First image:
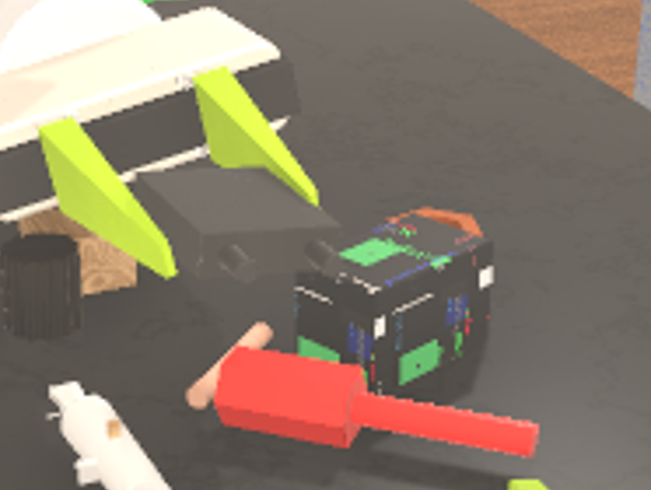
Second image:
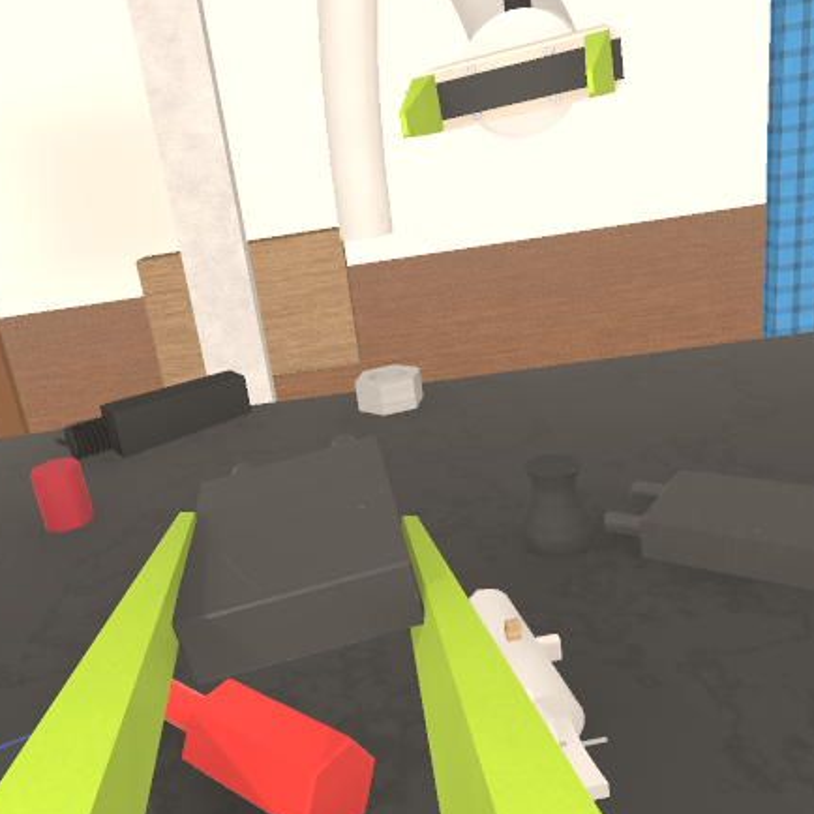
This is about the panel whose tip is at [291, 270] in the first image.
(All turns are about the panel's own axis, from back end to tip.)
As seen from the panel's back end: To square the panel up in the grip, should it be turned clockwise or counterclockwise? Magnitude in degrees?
Clockwise, 18°
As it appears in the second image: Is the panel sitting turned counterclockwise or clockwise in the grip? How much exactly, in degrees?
Counterclockwise, 18°
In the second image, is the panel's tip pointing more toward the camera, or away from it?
Away
